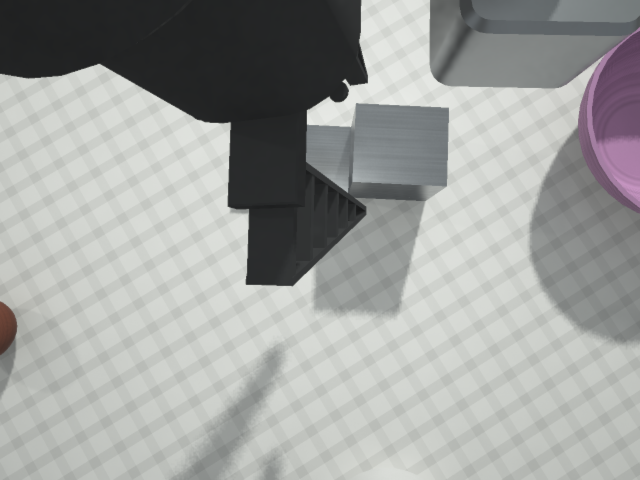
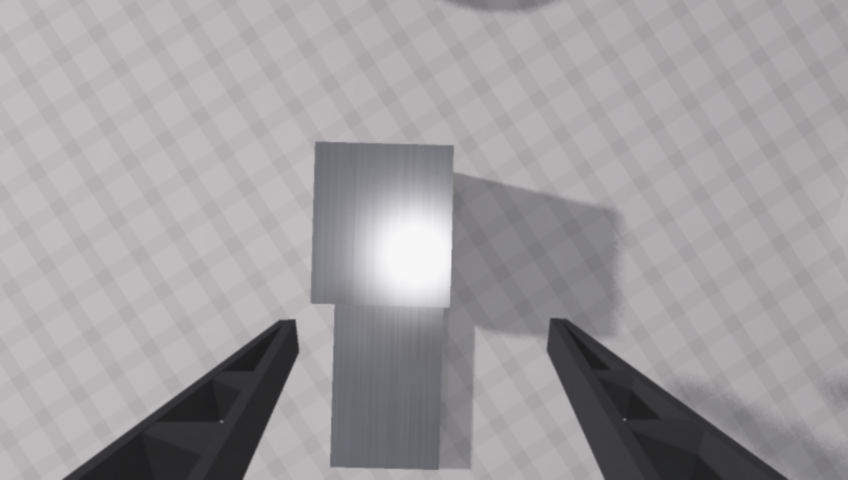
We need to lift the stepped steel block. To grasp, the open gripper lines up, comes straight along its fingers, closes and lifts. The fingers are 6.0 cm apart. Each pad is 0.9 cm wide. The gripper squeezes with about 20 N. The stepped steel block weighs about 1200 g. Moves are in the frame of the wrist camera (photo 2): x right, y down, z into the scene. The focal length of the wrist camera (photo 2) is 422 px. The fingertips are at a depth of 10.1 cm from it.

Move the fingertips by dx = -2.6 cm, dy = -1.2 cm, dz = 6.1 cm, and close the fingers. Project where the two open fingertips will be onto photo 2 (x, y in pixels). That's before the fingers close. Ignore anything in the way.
[279, 268] and [434, 267]

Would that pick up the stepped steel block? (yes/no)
no

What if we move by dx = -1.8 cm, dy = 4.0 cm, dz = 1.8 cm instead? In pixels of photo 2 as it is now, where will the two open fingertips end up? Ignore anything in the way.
[253, 463] and [465, 462]
